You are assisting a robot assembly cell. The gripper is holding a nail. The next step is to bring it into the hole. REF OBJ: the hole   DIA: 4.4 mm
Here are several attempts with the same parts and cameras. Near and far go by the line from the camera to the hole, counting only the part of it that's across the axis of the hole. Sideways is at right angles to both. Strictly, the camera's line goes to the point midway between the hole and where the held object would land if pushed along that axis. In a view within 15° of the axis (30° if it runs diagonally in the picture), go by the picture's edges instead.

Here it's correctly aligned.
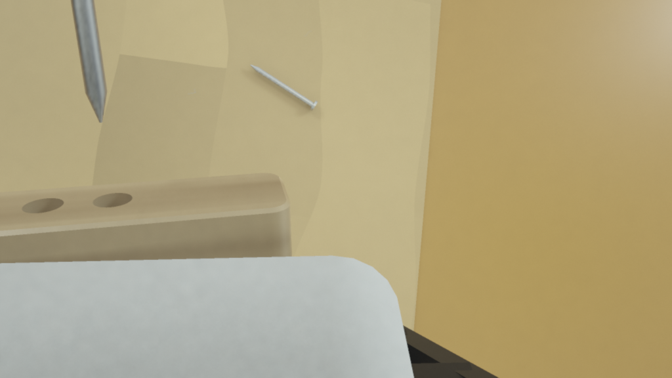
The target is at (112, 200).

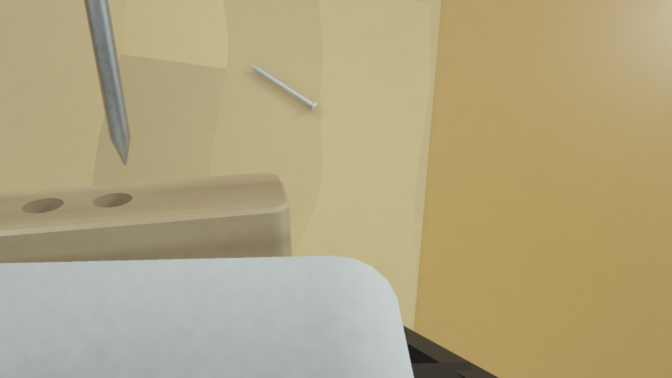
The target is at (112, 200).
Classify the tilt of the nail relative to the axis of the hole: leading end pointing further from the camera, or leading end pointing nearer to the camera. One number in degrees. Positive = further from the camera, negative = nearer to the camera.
6
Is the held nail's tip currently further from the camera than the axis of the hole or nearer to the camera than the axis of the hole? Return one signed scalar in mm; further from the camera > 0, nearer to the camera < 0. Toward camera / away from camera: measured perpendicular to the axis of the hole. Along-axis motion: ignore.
-1.3
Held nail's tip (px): (125, 164)
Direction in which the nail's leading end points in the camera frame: [0.00, 0.88, 0.47]
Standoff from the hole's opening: 4.5 mm

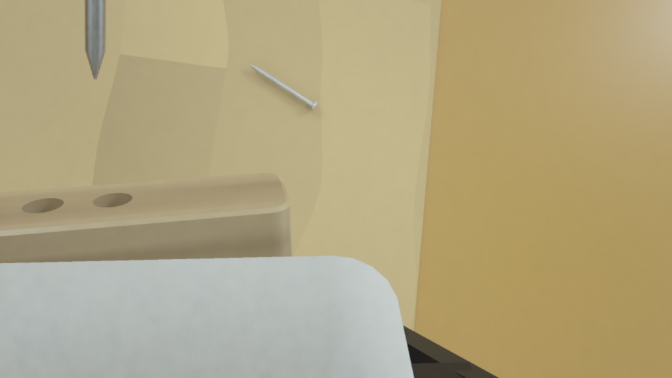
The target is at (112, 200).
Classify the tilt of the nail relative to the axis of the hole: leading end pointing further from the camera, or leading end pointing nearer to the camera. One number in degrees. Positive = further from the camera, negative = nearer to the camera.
4
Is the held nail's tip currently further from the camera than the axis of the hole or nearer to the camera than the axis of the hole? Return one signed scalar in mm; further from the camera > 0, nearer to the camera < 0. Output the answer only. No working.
7.2
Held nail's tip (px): (95, 78)
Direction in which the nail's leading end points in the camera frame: [-0.15, 0.92, 0.37]
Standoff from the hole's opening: 12.7 mm

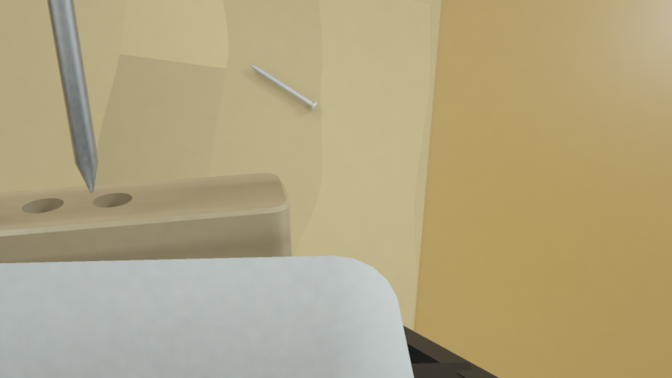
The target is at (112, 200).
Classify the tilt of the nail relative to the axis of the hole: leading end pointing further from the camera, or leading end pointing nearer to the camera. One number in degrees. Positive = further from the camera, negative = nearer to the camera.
0
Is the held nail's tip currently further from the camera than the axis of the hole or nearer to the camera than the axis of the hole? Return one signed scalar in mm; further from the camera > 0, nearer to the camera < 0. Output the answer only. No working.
-6.2
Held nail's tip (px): (91, 192)
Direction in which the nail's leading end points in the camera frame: [0.01, 0.93, 0.37]
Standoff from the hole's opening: 3.6 mm

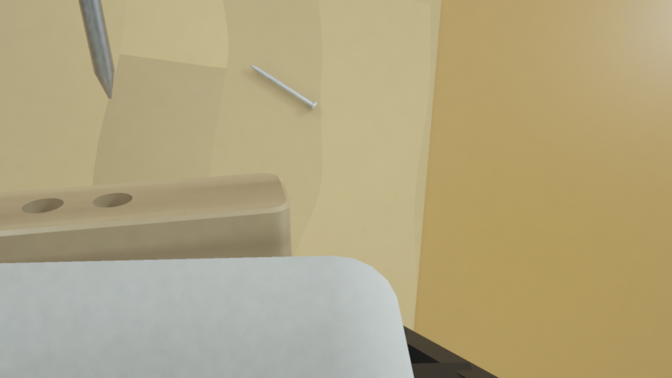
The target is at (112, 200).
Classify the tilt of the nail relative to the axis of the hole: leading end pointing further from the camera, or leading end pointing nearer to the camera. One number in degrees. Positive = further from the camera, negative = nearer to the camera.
11
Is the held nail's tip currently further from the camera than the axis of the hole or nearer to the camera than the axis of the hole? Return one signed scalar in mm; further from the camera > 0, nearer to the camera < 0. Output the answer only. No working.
3.9
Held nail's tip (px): (110, 98)
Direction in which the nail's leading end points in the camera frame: [-0.01, 0.84, 0.54]
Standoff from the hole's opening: 10.9 mm

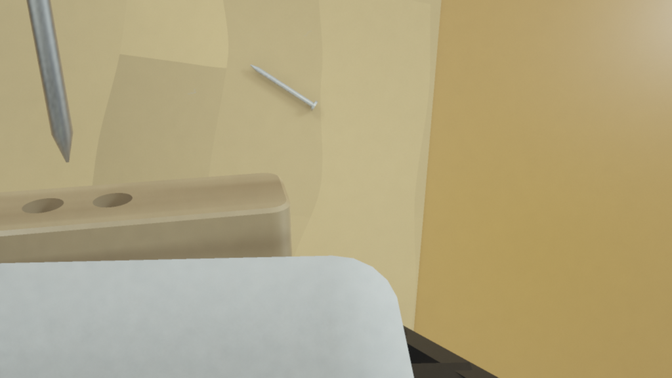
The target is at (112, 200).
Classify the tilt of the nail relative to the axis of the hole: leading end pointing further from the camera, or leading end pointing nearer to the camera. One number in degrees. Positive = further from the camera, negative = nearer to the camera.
0
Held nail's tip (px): (67, 162)
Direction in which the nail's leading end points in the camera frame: [0.01, 0.93, 0.38]
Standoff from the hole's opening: 4.7 mm

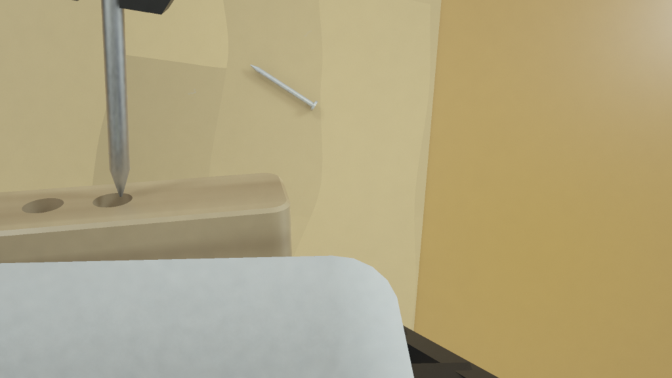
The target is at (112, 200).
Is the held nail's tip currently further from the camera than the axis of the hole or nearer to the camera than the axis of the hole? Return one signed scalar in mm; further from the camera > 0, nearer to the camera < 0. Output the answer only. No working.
0.4
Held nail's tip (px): (120, 196)
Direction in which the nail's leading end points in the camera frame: [-0.09, 0.93, 0.37]
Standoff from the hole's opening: 0.2 mm

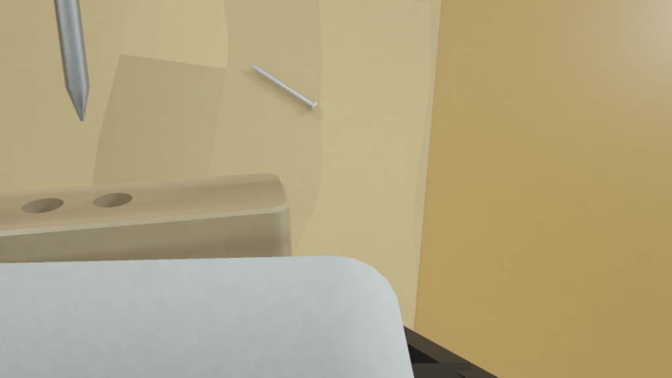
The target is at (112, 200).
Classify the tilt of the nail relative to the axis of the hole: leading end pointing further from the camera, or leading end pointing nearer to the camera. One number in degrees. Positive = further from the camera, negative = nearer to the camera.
-5
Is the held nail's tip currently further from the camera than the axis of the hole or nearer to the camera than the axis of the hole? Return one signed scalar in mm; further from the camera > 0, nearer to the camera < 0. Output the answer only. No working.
-6.0
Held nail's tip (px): (82, 121)
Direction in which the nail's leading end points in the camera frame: [0.01, 0.96, 0.29]
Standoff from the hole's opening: 11.1 mm
